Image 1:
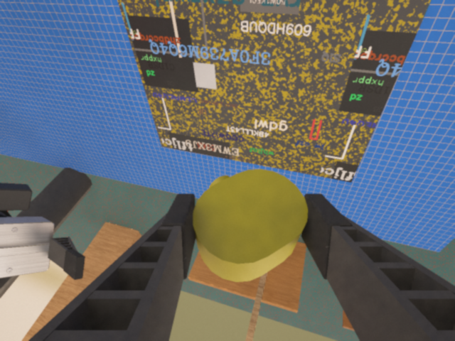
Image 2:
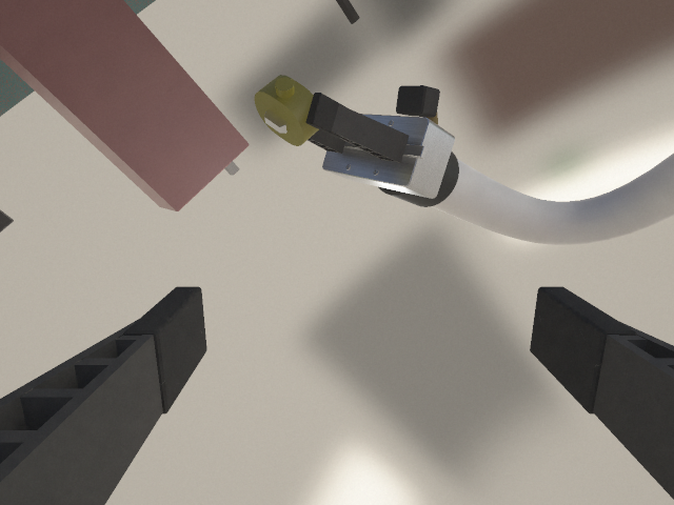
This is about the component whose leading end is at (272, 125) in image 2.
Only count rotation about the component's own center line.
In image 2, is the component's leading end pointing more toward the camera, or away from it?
toward
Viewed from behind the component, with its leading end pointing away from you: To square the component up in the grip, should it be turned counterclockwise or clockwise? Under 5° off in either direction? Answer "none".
clockwise
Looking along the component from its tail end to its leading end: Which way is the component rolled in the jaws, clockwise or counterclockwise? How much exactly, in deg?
counterclockwise, 32°
